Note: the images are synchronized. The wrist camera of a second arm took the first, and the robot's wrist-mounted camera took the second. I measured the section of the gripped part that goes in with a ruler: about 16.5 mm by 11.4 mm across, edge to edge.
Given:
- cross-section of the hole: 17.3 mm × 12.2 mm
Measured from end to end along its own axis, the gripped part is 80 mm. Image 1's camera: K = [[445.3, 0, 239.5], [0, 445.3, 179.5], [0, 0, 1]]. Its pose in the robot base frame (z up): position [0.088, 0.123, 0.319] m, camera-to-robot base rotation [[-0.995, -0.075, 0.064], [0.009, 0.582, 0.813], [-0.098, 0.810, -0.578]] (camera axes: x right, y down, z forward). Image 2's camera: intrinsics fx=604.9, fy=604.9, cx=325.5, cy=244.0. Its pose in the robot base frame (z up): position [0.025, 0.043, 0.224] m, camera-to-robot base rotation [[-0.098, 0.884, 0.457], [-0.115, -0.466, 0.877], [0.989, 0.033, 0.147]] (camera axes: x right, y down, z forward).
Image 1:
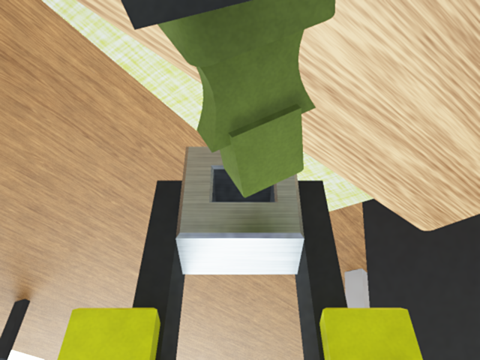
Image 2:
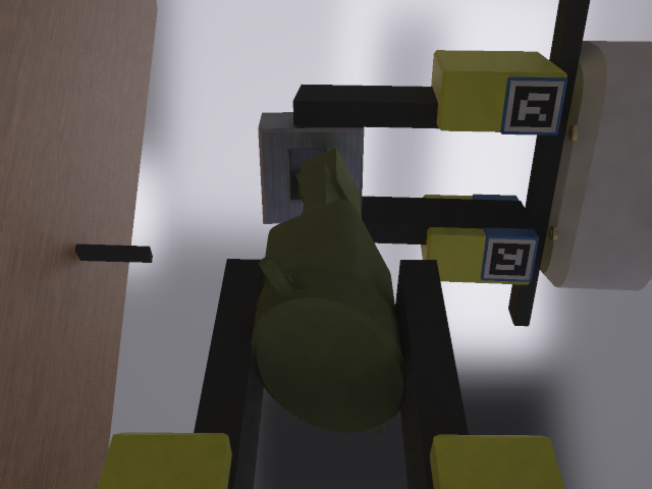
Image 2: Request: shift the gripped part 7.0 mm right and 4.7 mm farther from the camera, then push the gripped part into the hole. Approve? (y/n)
No. That move goes the wrong way. Swing the gripped part's back end 2° right and 8° closer to the camera, pivoting on its tip. Twist it 26° clockwise, as seen from its back end. Shift the gripped part 7.0 mm left and 4.7 mm farther from the camera. Then push it straight in.
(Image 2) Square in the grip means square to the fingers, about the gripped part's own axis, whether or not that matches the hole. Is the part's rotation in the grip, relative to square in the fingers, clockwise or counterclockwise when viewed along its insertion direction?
Counterclockwise
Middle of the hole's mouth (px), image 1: (243, 183)
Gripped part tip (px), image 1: (263, 170)
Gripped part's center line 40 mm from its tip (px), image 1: (243, 22)
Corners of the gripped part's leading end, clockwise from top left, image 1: (226, 170), (280, 146), (301, 171), (245, 197)
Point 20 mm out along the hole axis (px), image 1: (243, 131)
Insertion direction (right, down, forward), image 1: [0.00, 0.65, 0.76]
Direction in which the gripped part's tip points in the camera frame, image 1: [0.13, 0.67, 0.73]
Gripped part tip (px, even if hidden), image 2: (330, 175)
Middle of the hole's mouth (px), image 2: (308, 176)
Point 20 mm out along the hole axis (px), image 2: (308, 200)
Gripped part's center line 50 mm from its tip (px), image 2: (331, 278)
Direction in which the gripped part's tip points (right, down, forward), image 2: [0.00, -0.57, 0.82]
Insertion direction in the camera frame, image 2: [-0.03, -0.46, 0.89]
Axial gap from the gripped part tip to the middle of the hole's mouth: 12.9 mm
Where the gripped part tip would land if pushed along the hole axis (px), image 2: (329, 161)
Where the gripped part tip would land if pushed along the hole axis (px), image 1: (261, 202)
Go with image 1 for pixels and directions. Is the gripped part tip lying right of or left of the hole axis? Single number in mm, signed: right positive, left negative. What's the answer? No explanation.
5.2
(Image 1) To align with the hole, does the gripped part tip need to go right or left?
Left
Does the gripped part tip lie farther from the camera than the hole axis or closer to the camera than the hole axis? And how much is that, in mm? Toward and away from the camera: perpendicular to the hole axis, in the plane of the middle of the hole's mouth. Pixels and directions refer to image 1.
Closer, 6.6 mm
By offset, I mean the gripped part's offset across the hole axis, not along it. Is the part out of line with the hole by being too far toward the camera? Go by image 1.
Yes
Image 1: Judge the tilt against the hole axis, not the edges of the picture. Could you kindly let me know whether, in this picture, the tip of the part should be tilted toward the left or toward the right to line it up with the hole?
The tip should be tilted toward the left.
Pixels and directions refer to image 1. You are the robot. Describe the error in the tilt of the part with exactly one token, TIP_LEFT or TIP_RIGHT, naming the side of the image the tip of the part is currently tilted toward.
TIP_RIGHT
